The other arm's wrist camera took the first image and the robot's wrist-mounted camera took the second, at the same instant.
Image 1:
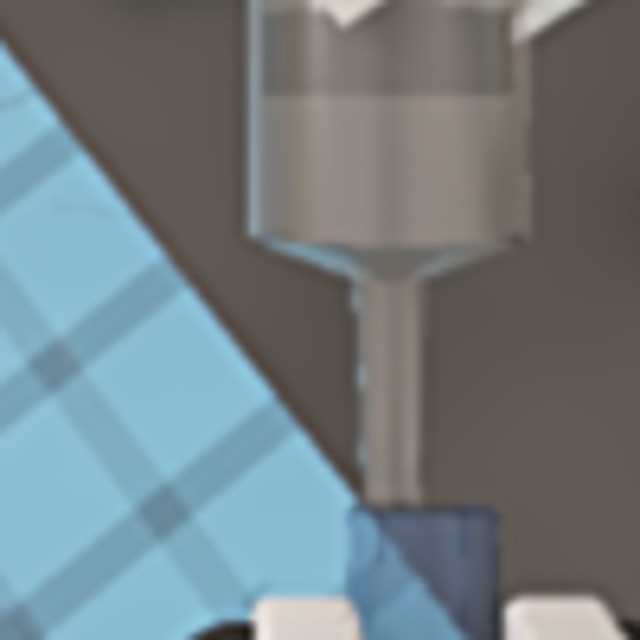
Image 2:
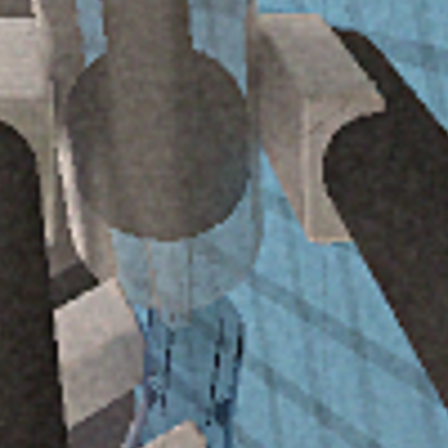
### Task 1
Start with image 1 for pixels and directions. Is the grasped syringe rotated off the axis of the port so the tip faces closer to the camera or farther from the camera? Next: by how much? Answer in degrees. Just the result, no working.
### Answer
Farther, 7°
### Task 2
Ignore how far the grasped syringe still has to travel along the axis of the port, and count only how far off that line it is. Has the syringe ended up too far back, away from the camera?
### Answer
No
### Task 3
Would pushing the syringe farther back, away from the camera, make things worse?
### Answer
No
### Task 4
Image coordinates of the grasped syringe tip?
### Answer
x=392, y=504
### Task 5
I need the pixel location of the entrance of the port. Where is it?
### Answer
x=421, y=508
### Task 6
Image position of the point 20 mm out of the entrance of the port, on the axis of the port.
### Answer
x=414, y=236
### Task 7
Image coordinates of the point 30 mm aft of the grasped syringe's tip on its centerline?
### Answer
x=387, y=95
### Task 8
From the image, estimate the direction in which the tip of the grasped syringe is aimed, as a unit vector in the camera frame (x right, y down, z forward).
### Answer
[0.00, 0.99, -0.10]
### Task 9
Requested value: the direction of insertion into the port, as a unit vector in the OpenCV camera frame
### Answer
[0.00, 0.97, -0.23]
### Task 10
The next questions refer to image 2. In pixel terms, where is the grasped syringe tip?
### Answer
x=175, y=311
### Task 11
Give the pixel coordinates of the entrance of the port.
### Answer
x=195, y=326
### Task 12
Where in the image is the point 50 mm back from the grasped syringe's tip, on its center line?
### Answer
x=147, y=28
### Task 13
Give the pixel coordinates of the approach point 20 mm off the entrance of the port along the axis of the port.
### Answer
x=208, y=216
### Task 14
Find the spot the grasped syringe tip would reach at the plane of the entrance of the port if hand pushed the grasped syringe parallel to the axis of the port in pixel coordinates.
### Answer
x=175, y=313
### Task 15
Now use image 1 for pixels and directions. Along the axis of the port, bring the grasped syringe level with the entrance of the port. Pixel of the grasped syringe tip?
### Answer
x=393, y=509
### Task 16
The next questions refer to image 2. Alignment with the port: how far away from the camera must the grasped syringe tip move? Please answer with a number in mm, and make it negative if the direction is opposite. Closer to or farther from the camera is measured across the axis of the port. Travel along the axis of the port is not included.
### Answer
-1
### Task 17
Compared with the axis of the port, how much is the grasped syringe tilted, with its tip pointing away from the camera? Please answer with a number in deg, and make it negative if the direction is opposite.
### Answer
4
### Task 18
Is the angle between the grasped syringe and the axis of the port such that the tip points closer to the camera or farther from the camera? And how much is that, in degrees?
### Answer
Farther, 4°
